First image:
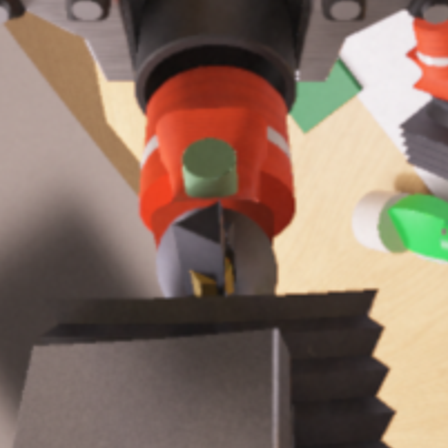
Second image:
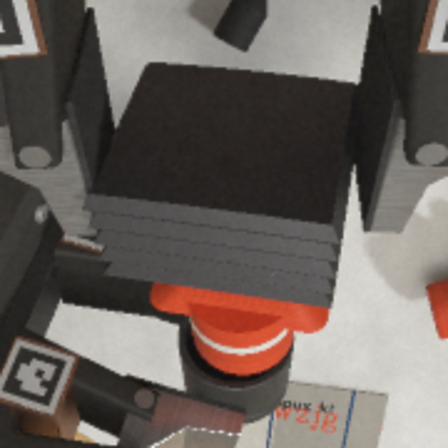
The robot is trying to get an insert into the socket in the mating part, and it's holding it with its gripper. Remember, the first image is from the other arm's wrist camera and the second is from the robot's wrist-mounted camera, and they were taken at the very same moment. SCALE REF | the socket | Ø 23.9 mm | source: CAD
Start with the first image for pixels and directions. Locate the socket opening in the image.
[215, 96]
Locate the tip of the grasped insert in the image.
[216, 115]
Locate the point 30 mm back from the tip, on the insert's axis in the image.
[218, 275]
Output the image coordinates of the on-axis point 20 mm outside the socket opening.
[214, 197]
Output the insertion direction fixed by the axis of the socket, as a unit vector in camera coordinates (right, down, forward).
[0.01, -0.80, 0.60]
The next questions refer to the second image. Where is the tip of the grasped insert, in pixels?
[243, 331]
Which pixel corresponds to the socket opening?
[236, 335]
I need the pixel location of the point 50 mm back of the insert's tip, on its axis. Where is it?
[233, 186]
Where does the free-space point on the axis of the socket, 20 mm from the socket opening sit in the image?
[235, 291]
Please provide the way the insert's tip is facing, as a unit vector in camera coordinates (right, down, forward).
[0.03, 0.51, 0.86]
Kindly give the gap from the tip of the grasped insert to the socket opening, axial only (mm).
2.6 mm
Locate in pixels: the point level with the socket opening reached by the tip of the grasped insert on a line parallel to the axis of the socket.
[243, 336]
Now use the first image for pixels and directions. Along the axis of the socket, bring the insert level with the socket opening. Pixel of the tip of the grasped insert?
[216, 103]
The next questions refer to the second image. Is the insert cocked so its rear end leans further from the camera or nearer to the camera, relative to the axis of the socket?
Further
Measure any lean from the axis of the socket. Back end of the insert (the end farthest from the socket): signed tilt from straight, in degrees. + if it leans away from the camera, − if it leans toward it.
1.5°
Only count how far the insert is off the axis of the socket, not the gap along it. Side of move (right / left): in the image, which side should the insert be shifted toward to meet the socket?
Left
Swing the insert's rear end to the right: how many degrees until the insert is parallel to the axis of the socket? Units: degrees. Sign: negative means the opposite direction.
2.3
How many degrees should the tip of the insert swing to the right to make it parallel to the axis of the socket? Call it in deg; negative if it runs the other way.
-2.3
